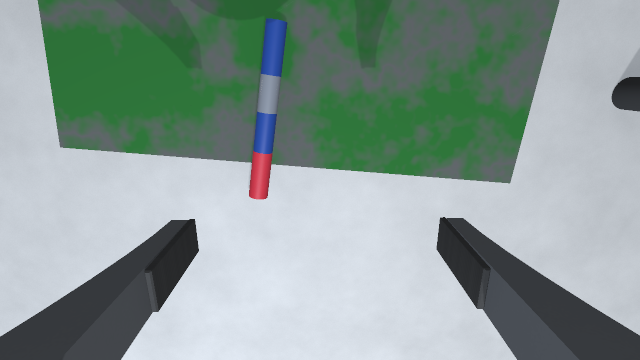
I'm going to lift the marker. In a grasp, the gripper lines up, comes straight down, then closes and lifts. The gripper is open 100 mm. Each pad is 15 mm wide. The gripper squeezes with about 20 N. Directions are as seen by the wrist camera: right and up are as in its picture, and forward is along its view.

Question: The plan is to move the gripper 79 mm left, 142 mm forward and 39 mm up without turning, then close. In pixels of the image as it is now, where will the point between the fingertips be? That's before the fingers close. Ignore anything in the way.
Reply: (224, 160)

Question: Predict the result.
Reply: It's held firmly, and lifts cleanly.
